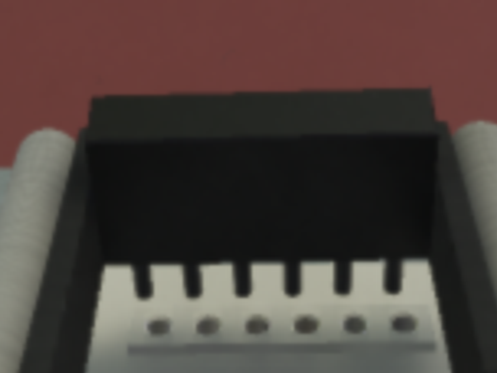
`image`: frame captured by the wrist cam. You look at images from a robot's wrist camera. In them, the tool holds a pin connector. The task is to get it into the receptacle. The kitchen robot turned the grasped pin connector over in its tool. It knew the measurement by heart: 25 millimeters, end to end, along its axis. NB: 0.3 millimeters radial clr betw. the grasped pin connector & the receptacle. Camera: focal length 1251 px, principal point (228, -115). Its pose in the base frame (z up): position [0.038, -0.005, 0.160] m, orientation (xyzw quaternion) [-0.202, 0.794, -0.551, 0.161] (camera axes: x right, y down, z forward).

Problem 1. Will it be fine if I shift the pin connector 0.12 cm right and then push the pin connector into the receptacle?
Not yet. Tilt the pin connector's back end 16° farther from the camera, pivoting on its lower end. Then make that move, and push it straight in.
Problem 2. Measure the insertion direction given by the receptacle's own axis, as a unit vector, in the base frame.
[0.00, 0.00, -1.00]
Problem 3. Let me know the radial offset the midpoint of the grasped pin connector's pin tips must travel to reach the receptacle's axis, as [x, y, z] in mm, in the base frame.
[-1.1, -0.6, 0.0]
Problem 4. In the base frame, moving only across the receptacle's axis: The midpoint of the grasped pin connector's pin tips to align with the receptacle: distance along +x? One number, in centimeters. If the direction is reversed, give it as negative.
-0.11
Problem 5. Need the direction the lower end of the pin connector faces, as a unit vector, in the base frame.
[0.12, -0.24, -0.96]
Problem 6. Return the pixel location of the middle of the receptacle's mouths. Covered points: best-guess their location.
(280, 323)
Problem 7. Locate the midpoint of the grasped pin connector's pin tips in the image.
(268, 289)
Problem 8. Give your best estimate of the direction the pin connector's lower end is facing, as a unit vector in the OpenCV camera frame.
[0.04, 0.81, 0.58]
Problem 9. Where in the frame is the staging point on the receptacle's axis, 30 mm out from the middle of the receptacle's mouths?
(274, 65)
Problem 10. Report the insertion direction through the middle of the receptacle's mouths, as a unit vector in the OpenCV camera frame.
[0.03, 0.94, 0.34]
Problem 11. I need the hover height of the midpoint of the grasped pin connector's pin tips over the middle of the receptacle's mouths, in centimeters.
0.43
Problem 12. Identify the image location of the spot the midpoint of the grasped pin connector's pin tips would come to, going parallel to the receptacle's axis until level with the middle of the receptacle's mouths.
(268, 323)
